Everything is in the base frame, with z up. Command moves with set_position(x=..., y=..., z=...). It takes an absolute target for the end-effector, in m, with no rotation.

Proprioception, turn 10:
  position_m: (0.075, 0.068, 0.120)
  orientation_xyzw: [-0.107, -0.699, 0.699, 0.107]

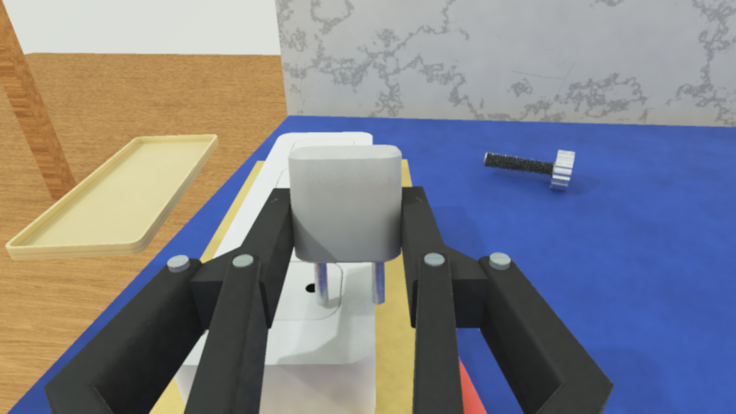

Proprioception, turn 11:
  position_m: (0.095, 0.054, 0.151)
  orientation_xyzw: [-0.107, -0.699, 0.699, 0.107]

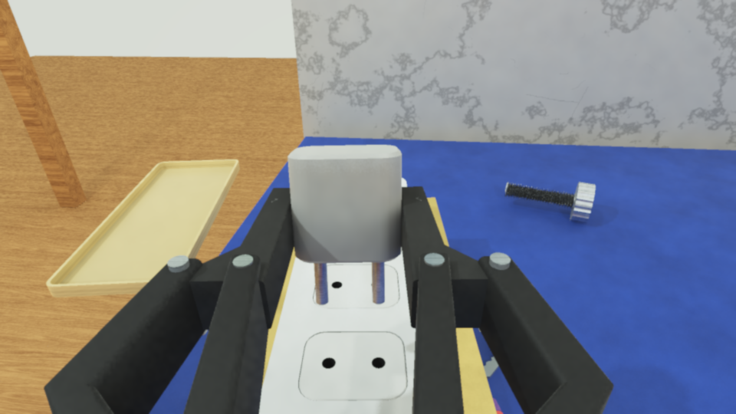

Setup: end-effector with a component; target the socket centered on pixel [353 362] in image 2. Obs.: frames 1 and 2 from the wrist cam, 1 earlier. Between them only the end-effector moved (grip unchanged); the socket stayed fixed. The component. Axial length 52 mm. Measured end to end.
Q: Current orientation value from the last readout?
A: [-0.107, -0.699, 0.699, 0.107]
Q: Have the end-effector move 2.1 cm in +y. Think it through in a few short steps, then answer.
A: Now at (0.095, 0.054, 0.151)
Move by (0.000, 0.021, 0.000)
x: 0.095 + 0.000 = 0.095
y: 0.054 + 0.021 = 0.075
z: 0.151 + 0.000 = 0.151
Answer: set_position(x=0.095, y=0.075, z=0.151)
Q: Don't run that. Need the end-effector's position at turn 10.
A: (0.075, 0.068, 0.120)
